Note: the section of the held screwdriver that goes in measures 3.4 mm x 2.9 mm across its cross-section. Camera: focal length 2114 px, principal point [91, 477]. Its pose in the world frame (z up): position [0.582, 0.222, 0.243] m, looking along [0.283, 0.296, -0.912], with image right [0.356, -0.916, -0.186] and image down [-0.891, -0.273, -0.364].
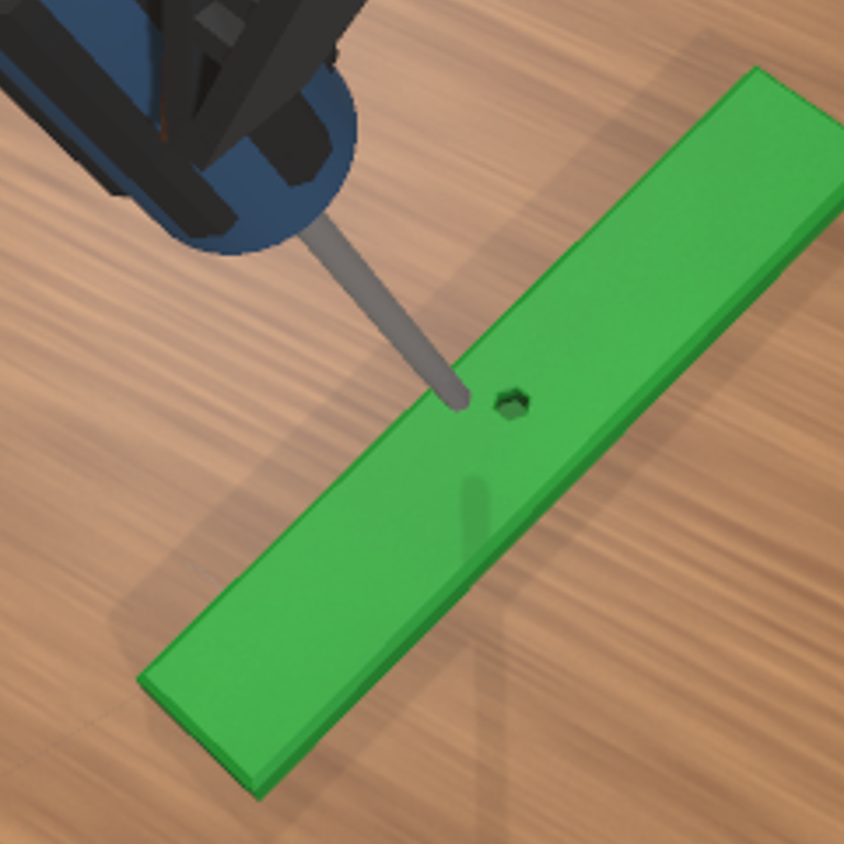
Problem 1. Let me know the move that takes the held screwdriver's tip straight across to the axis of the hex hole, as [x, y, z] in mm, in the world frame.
[4.4, -5.0, 0.0]

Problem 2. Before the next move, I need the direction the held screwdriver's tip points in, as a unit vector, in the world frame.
[0.17, -0.16, -0.97]

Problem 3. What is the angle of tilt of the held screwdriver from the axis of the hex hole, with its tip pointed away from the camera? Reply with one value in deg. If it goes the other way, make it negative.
6

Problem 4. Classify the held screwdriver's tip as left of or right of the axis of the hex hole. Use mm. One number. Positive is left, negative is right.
6.2

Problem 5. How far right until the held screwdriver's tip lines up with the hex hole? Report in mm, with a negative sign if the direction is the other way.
6.2

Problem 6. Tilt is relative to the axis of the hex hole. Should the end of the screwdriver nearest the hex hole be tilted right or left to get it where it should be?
left

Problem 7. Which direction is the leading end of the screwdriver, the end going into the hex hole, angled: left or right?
right

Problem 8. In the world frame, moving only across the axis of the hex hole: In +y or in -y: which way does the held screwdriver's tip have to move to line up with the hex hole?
-y

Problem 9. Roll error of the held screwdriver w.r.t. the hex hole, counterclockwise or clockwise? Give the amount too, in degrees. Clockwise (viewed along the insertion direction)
Hard to tell from this view: probably between 3 deg clockwise and 30 deg counterclockwise. I'd look again from closer, or from another side.

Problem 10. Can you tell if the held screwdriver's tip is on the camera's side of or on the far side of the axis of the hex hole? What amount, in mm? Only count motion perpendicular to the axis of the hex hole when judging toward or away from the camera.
2.5 mm to the camera's side

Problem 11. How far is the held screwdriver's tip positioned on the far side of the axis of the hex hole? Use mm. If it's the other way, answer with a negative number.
-2.5

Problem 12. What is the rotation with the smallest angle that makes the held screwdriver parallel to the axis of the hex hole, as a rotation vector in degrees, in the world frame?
[9, 10, 0]

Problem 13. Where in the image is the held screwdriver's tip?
[458, 399]

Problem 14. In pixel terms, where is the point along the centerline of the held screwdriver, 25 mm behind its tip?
[402, 333]

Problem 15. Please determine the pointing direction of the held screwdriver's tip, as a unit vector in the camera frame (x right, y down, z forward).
[0.39, 0.25, 0.89]

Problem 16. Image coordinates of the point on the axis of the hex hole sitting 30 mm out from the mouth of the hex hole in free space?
[510, 291]

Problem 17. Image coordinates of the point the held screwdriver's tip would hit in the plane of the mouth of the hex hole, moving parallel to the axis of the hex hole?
[460, 424]
